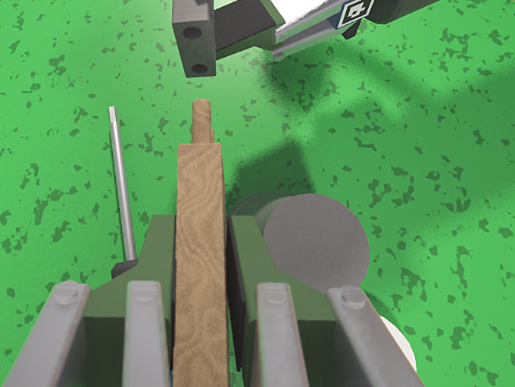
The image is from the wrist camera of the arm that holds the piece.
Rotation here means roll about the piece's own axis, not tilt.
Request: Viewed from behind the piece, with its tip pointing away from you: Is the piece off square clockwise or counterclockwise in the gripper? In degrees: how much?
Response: 7° counterclockwise
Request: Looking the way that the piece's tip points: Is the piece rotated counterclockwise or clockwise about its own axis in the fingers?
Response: counterclockwise
